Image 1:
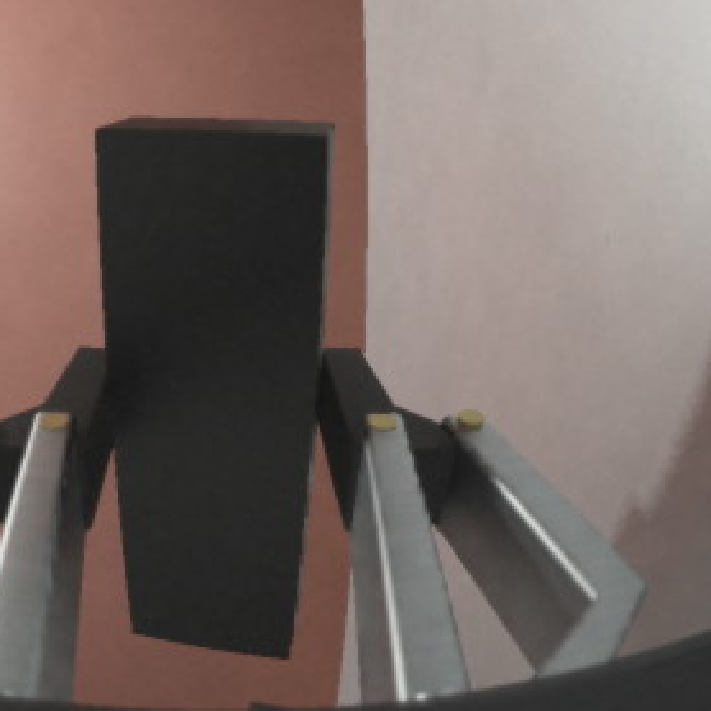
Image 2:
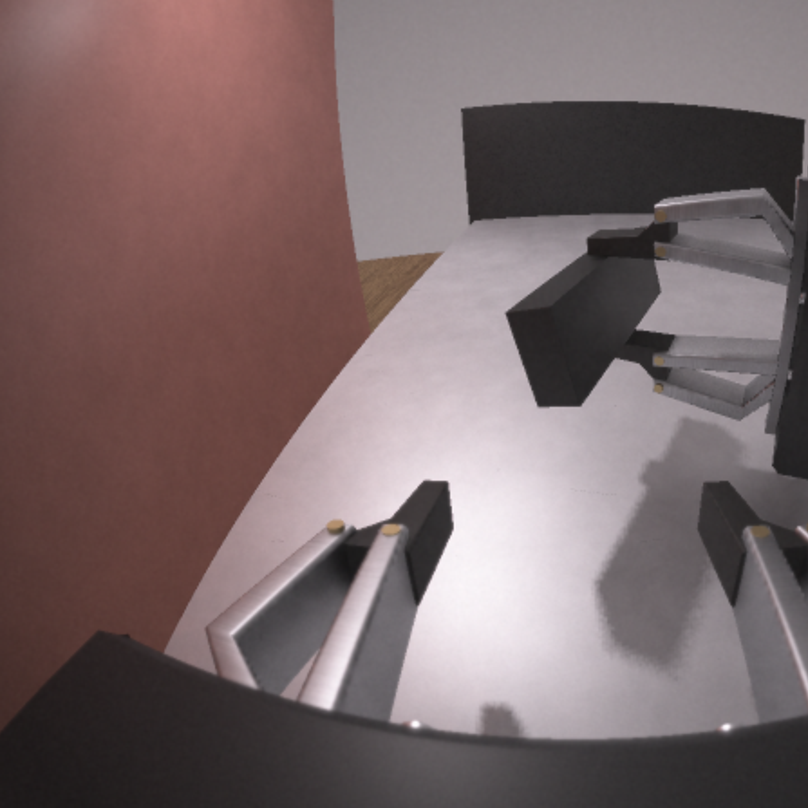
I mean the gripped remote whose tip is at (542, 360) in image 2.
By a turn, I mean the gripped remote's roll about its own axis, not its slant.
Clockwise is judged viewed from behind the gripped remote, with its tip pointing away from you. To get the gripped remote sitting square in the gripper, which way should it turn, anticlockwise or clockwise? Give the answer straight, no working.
anticlockwise
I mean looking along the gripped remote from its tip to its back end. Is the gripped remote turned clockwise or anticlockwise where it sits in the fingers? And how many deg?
anticlockwise, 12°
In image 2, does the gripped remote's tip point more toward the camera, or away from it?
toward
